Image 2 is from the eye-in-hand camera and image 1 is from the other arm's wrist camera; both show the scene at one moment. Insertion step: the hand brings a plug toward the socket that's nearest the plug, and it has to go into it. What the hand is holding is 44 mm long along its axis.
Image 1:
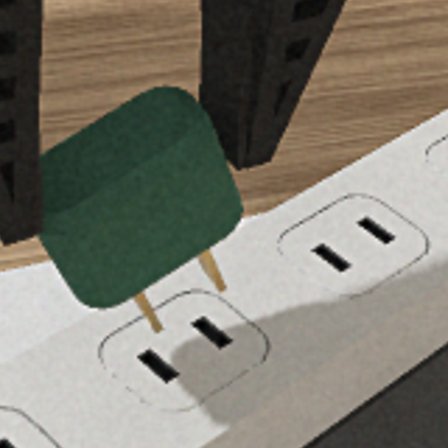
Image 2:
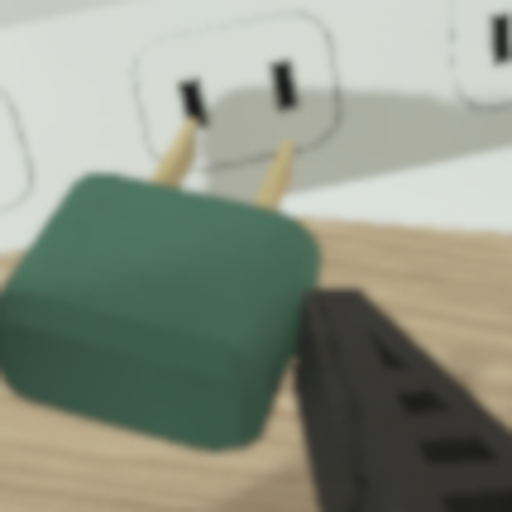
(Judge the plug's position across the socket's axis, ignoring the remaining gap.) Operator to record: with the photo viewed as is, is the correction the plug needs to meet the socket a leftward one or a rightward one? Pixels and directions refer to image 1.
Rightward
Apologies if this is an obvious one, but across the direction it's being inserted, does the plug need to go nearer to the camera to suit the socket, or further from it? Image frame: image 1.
further
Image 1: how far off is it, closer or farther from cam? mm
closer, 1 mm
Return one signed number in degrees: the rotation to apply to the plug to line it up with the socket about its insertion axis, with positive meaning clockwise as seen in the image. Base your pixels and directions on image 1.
-13
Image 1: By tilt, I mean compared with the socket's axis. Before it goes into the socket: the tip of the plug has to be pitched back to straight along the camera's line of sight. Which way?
Toward the lens
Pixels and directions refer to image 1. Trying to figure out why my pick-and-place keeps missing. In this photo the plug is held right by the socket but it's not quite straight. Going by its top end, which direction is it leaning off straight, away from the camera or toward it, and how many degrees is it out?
Toward the camera, 16°
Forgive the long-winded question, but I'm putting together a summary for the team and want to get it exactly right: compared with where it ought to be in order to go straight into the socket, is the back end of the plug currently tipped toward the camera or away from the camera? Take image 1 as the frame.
Toward
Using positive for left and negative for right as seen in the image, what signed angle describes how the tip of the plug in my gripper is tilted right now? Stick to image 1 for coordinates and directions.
-17°
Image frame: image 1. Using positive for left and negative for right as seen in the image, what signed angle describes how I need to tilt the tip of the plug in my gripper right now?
17°
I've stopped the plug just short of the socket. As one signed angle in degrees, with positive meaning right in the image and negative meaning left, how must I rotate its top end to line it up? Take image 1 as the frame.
17°
